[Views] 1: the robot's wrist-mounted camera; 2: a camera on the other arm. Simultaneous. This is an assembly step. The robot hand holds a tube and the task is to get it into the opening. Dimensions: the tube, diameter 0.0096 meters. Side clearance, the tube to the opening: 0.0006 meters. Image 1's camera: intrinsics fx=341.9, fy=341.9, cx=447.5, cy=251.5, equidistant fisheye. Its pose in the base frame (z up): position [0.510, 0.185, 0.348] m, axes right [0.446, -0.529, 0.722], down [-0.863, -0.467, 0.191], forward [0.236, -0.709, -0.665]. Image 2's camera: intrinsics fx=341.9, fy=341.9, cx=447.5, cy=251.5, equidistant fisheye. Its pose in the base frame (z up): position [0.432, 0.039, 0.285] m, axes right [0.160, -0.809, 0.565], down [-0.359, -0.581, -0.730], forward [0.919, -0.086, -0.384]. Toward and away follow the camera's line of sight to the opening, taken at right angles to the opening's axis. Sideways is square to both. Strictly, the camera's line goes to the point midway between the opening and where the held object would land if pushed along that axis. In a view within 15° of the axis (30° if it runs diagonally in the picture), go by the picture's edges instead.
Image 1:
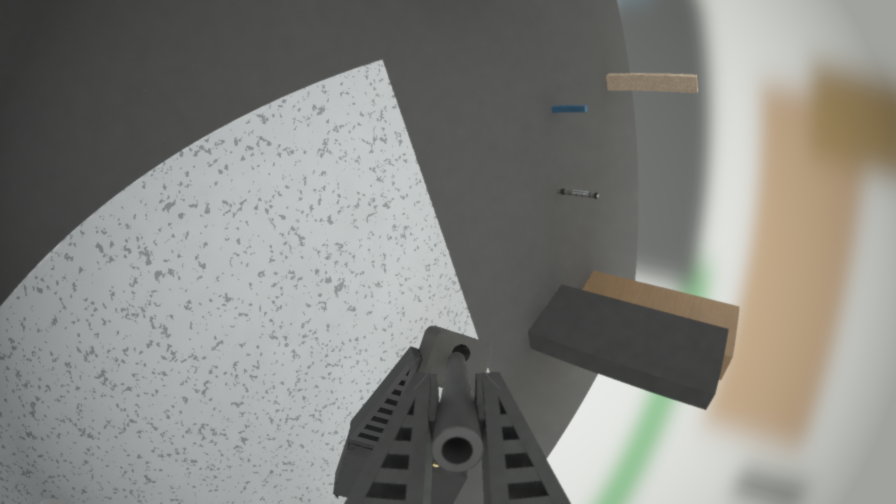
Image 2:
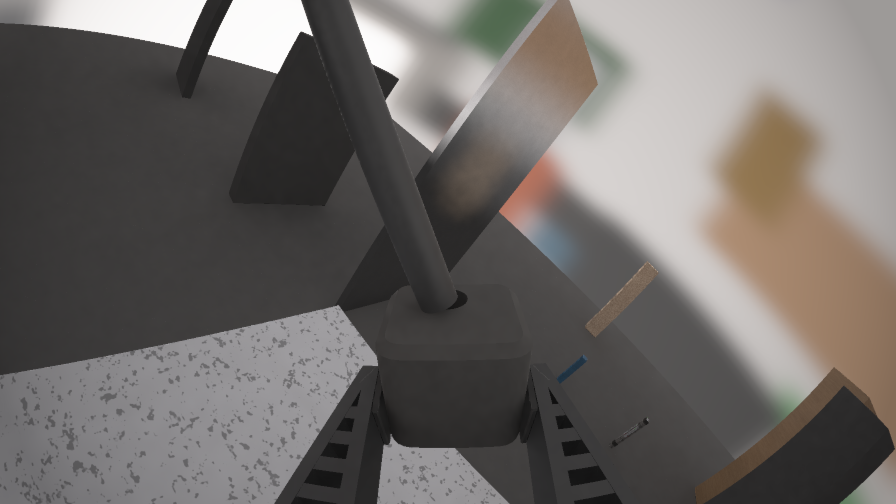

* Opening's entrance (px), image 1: (461, 353)
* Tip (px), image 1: (456, 360)
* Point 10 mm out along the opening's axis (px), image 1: (466, 356)
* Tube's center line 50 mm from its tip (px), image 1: (456, 376)
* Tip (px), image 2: (438, 301)
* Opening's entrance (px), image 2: (446, 298)
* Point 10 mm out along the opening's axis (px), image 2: (445, 263)
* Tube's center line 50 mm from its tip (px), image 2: (360, 99)
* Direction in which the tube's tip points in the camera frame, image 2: [0.32, 0.87, 0.38]
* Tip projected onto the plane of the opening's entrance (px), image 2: (439, 307)
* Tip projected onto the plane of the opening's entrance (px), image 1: (455, 360)

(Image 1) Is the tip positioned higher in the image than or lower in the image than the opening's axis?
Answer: Lower

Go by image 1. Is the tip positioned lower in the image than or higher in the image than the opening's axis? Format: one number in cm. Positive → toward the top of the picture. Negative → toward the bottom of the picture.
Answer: -0.45

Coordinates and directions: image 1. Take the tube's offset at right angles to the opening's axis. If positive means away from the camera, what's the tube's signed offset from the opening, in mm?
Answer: -0.9 mm

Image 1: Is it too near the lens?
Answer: Yes

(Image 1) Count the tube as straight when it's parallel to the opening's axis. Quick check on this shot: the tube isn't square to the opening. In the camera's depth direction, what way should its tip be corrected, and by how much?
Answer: Toward the camera, 16°

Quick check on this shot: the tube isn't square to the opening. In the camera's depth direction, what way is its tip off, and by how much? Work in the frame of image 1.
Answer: Away from the camera, 16°

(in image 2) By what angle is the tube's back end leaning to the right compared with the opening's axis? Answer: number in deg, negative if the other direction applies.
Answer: -17

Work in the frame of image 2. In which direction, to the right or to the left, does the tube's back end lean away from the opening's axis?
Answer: Left
